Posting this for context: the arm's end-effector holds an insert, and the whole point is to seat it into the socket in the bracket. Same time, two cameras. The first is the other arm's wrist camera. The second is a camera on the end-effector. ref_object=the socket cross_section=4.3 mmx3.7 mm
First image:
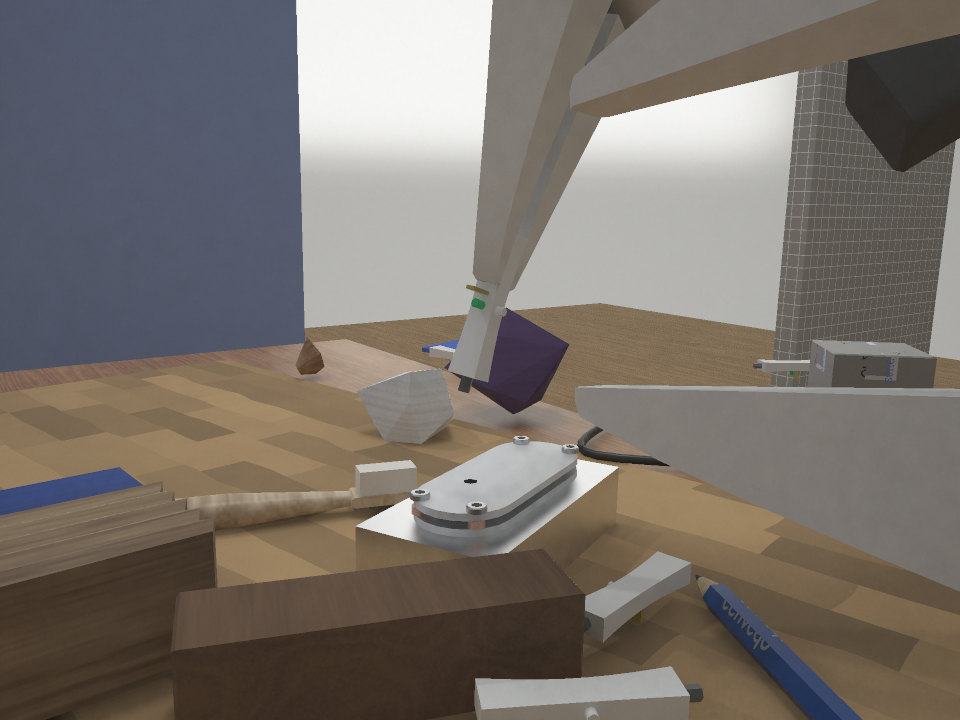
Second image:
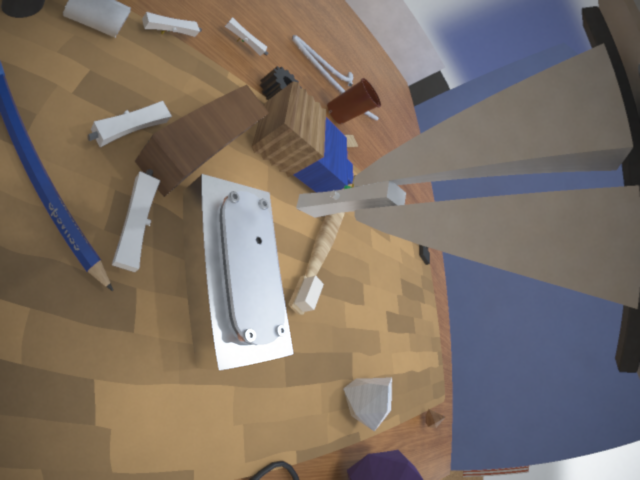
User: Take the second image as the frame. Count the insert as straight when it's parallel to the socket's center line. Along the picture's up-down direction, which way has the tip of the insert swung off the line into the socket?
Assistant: Upward
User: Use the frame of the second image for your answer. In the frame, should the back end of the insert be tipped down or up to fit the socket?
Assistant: up
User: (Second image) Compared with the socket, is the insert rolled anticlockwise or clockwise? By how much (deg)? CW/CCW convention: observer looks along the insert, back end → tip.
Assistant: Unclear from this view: somewhere between 34.0 degrees clockwise and 3.0 degrees clockwise. I'd look again from closer, or from another side.
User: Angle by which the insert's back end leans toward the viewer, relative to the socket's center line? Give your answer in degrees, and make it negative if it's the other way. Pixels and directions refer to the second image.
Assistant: +14.2
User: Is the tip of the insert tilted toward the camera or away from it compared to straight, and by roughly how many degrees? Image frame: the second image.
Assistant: Away from the camera, 14.2°
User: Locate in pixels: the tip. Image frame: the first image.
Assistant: [463, 391]
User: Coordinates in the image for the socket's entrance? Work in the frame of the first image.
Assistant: [470, 481]
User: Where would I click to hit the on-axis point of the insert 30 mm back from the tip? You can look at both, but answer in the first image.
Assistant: [490, 294]
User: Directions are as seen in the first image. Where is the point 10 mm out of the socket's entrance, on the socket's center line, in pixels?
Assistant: [470, 450]
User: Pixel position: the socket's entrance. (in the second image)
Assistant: [258, 240]
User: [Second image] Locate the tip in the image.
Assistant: [300, 206]
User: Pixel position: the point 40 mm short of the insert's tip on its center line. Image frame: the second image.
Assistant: [375, 197]
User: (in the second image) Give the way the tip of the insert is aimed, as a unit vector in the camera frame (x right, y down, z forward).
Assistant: [-0.70, 0.01, 0.72]
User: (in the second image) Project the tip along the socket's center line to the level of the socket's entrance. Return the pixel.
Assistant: [256, 228]
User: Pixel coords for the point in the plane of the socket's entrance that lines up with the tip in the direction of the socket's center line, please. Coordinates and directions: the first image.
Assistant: [462, 487]
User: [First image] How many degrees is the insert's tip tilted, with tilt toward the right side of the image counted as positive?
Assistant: -14.9°
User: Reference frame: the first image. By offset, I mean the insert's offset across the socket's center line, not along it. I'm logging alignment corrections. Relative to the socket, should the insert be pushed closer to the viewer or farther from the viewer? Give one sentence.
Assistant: It should be pushed farther from the viewer.
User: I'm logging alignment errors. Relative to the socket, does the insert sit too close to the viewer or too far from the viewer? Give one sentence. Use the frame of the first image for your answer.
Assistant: It sits too close to the viewer.
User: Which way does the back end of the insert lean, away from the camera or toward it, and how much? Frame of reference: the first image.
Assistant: Away from the camera, 11.3 degrees.
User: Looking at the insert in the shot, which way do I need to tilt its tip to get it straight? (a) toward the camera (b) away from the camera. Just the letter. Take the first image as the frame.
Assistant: b
